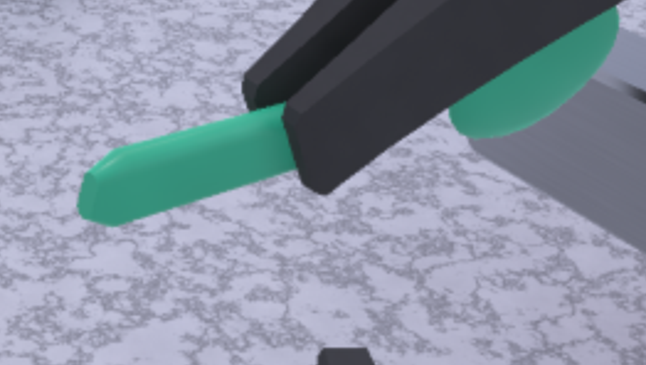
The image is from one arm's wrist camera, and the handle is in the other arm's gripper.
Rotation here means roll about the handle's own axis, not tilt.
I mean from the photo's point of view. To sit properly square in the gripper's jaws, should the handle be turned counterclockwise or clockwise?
Counterclockwise

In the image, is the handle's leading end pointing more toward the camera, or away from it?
Toward

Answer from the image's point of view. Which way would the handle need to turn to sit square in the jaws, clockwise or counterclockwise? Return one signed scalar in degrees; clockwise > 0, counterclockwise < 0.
-7

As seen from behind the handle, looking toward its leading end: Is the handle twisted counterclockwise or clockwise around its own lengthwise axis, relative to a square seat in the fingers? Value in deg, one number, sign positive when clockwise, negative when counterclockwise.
-7
